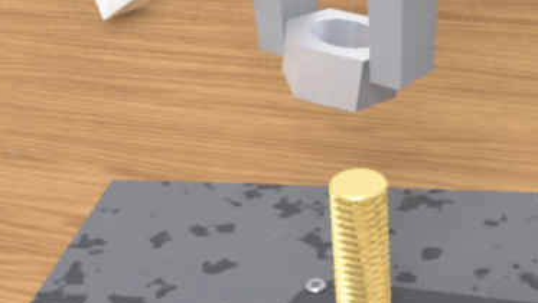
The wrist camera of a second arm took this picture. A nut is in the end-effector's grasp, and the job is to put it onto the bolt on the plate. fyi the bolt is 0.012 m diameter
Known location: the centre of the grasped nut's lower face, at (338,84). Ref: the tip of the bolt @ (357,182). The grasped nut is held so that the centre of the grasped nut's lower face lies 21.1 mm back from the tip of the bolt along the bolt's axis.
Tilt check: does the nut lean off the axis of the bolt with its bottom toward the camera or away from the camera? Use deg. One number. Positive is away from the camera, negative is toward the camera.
2
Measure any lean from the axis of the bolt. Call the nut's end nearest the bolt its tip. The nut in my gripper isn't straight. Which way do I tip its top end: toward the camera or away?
Away from the camera.
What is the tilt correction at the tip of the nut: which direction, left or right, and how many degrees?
Right, 10°
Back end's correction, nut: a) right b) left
b
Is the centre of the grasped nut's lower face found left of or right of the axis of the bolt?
left
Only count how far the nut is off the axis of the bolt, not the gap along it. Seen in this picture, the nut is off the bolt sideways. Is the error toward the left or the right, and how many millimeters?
Toward the left, 3 mm
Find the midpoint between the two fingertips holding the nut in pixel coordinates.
(343,58)
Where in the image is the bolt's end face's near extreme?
(358,198)
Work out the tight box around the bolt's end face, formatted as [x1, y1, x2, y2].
[329, 168, 386, 198]
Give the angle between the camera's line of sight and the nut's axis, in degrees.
64
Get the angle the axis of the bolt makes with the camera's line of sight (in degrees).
59
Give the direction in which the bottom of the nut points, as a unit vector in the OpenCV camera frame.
[-0.12, 0.80, 0.59]
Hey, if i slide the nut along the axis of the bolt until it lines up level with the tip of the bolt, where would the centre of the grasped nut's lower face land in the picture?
(343,181)
